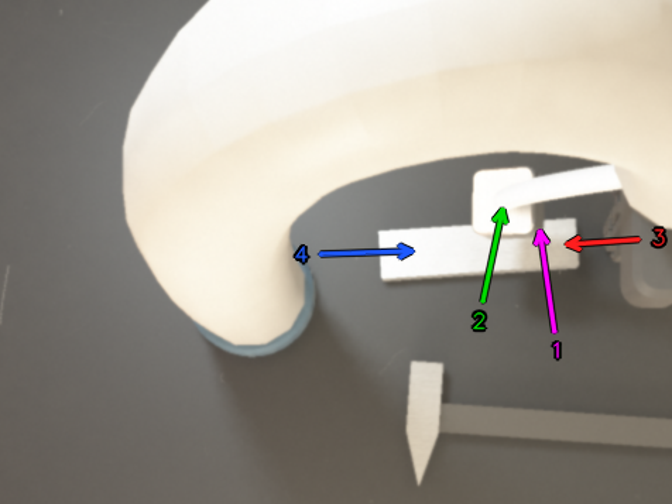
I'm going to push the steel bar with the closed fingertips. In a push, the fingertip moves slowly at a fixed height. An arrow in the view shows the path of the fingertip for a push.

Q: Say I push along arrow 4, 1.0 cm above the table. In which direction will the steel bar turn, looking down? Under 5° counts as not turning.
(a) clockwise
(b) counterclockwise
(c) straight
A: c
